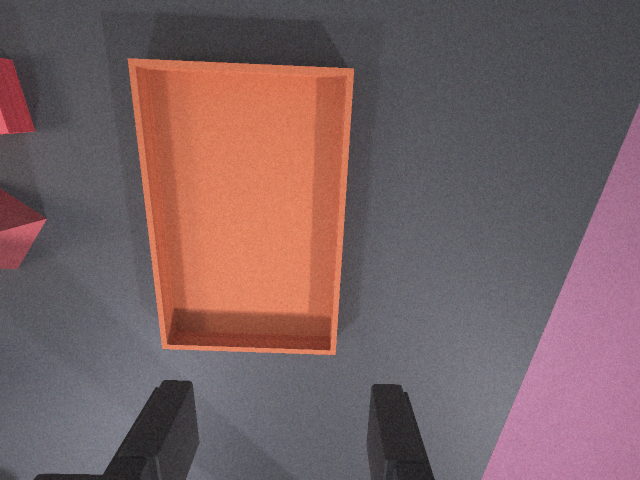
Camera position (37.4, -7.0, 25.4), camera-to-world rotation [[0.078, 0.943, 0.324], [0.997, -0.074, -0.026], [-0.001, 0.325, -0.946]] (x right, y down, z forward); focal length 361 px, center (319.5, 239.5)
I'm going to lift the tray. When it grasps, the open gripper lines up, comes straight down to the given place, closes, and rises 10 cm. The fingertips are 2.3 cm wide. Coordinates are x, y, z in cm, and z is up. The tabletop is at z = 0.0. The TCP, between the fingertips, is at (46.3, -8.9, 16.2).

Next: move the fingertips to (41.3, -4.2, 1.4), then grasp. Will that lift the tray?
Yes

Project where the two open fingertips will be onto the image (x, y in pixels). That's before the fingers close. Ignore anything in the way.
(325, 174) and (409, 176)

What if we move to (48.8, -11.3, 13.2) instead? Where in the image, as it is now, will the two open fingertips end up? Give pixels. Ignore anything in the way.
(175, 406) and (305, 409)

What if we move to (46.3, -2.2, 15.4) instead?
(400, 381) and (563, 384)
